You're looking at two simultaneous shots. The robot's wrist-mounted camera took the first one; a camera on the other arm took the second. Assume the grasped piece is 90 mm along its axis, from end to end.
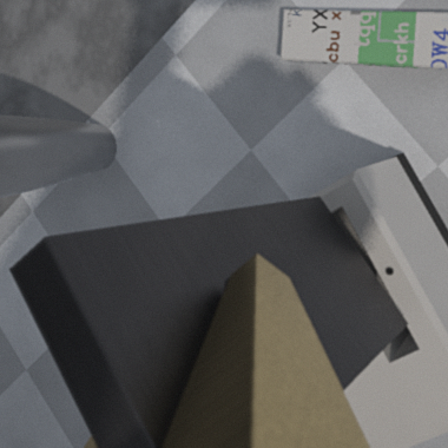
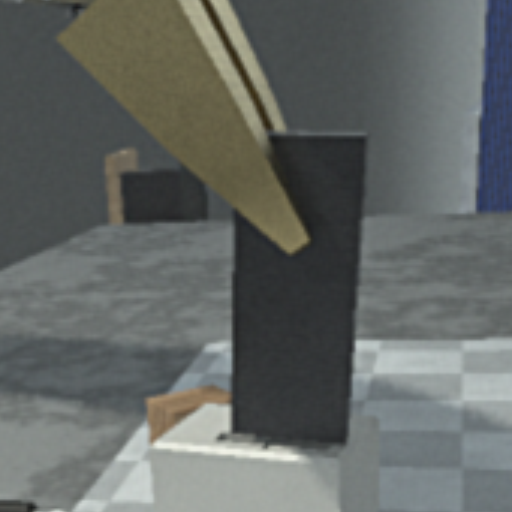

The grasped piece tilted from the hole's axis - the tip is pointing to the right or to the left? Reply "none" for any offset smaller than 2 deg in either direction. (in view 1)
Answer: none

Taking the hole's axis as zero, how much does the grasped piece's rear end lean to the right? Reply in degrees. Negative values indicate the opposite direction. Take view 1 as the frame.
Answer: -1

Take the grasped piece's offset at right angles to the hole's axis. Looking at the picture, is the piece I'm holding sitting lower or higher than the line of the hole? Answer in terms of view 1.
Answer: higher

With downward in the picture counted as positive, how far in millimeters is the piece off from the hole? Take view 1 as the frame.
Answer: -5 mm

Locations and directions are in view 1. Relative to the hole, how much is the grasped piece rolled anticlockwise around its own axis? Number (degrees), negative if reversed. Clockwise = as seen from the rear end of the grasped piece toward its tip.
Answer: 9

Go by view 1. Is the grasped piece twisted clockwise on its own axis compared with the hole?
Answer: No

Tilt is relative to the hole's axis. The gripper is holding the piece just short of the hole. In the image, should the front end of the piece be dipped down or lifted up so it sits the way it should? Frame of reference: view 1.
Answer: up

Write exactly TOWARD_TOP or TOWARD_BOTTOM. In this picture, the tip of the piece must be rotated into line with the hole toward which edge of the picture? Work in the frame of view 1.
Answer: TOWARD_TOP

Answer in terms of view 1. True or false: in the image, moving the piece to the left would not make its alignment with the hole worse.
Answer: False

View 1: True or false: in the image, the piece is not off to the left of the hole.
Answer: False
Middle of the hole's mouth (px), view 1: [365, 283]
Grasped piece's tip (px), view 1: [352, 265]
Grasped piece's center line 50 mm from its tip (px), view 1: [259, 311]
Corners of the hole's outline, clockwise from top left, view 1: [314, 221], [342, 205], [420, 349], [389, 363]
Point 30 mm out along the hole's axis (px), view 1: [322, 322]
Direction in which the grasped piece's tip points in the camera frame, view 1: [0.38, 0.08, 0.92]
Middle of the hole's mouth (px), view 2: [273, 440]
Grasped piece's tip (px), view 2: [289, 435]
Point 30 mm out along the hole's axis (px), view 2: [270, 348]
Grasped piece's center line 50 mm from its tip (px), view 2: [295, 277]
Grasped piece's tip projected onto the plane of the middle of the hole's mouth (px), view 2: [289, 442]
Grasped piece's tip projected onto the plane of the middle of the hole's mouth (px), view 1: [355, 263]
